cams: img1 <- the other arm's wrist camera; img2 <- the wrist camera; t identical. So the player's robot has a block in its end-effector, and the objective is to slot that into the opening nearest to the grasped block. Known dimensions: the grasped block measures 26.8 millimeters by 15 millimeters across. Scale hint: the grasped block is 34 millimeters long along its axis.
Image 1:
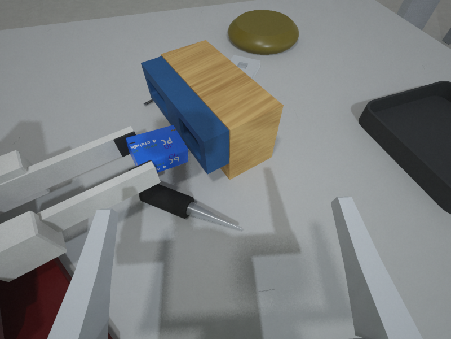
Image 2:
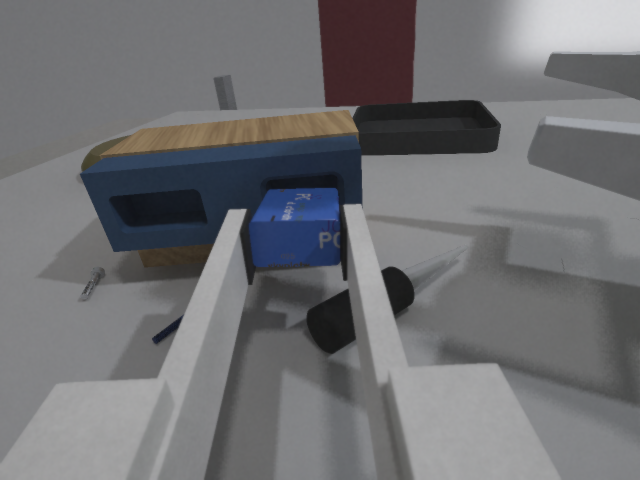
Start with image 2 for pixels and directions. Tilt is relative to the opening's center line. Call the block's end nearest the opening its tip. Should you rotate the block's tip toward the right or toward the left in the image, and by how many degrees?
Toward the left, 3°

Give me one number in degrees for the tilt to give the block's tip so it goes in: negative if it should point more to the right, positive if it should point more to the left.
+3°

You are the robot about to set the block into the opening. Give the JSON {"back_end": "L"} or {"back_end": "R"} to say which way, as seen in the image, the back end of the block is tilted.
{"back_end": "L"}

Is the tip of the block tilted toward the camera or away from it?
away

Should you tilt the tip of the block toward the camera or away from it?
toward

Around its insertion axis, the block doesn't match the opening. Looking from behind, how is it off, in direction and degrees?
Clockwise by 3°

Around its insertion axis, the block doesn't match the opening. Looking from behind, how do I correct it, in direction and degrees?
Counter-clockwise by 3°

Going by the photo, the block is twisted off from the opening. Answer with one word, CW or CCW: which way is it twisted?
CW
